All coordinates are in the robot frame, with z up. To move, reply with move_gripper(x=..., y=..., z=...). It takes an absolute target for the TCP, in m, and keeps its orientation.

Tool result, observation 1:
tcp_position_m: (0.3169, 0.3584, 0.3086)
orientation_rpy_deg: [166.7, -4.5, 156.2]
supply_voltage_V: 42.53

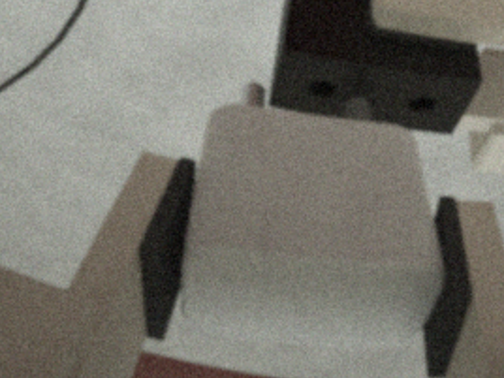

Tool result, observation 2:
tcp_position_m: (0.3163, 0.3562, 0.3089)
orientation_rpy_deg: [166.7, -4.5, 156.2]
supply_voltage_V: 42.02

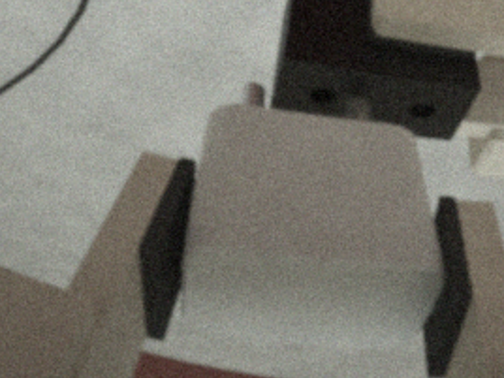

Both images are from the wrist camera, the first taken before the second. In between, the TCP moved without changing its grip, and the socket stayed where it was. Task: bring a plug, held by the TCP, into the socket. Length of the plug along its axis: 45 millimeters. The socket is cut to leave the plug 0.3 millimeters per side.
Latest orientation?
[166.7, -4.5, 156.2]
